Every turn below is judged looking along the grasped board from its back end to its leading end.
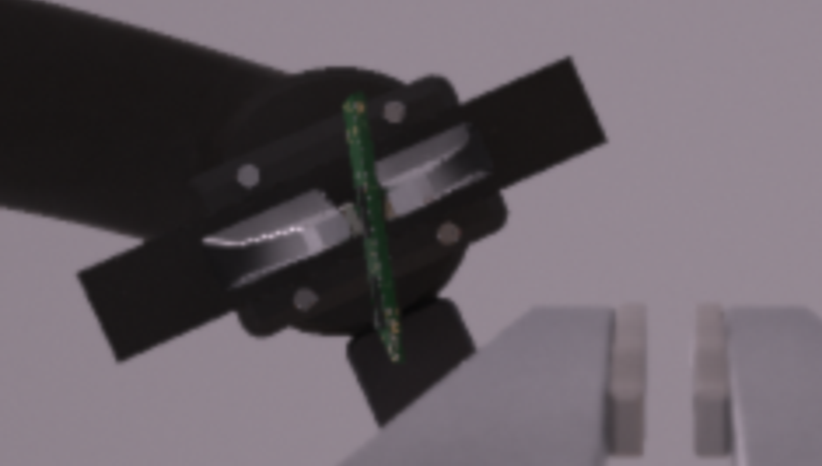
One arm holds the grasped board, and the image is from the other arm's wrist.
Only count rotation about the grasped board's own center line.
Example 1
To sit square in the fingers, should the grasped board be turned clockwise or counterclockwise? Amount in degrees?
15° clockwise
